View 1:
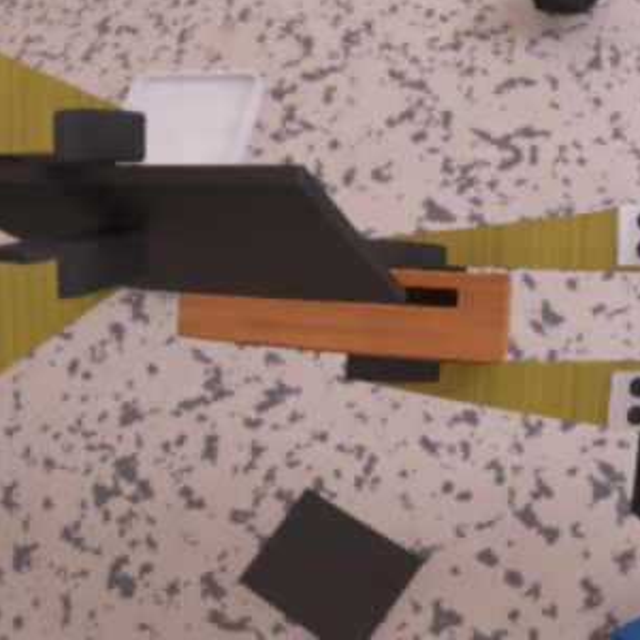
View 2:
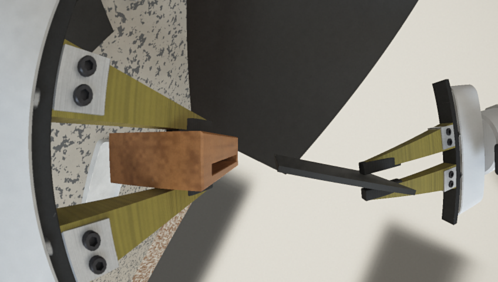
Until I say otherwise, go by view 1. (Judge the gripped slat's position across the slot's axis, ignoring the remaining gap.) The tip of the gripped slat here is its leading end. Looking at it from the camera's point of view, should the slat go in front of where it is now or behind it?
front
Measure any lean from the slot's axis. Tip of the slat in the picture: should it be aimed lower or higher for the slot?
higher
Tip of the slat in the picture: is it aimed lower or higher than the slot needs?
lower
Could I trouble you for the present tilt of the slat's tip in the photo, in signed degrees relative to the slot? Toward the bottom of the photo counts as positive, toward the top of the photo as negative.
+11°
